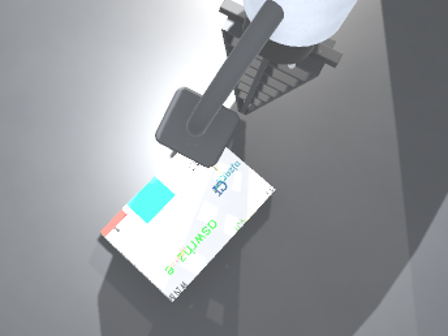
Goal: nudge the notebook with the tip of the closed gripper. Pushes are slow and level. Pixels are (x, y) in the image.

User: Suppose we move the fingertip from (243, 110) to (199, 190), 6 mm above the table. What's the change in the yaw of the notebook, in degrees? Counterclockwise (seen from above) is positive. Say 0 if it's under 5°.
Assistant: 0
